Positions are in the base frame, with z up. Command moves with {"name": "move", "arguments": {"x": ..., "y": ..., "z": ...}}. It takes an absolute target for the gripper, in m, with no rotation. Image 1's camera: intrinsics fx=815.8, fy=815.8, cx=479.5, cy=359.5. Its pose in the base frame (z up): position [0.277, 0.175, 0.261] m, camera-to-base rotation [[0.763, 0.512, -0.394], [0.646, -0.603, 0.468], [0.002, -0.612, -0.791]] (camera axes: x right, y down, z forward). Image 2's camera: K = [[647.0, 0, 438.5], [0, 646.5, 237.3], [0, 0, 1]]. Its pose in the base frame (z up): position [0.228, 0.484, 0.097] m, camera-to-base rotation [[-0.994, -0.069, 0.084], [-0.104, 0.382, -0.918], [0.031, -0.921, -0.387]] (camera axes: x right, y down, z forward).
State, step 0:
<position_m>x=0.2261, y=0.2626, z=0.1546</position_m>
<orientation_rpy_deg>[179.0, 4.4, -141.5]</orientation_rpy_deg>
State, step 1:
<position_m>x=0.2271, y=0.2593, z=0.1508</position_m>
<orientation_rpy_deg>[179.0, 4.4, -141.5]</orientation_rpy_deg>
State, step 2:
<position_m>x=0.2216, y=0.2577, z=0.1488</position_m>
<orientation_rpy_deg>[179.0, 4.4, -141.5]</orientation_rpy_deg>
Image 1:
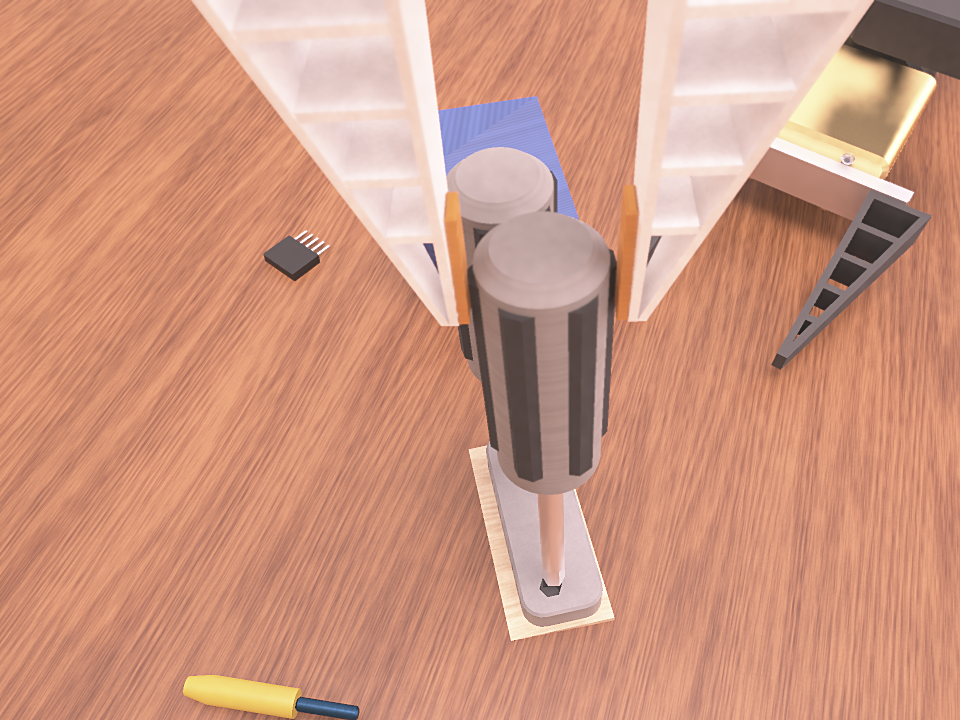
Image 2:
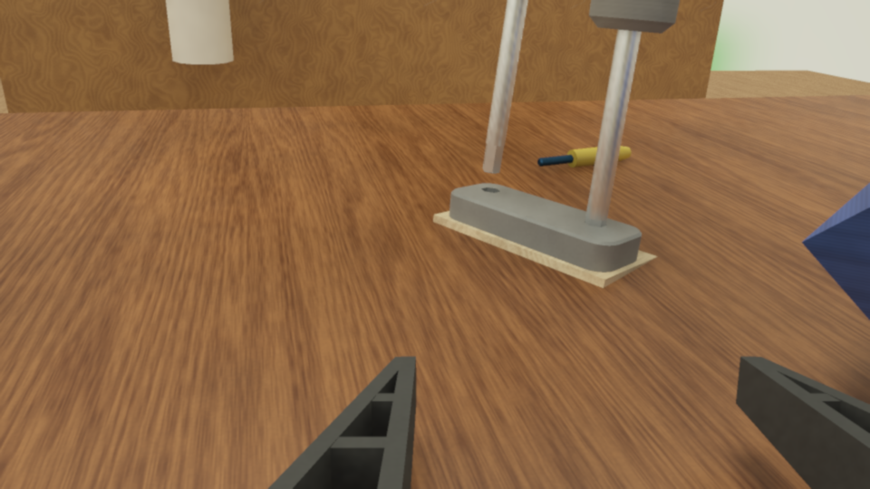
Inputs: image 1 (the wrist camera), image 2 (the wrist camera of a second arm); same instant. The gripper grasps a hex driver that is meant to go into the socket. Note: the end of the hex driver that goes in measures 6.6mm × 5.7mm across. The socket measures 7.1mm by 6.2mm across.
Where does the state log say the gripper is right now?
x=0.2216, y=0.2577, z=0.1488
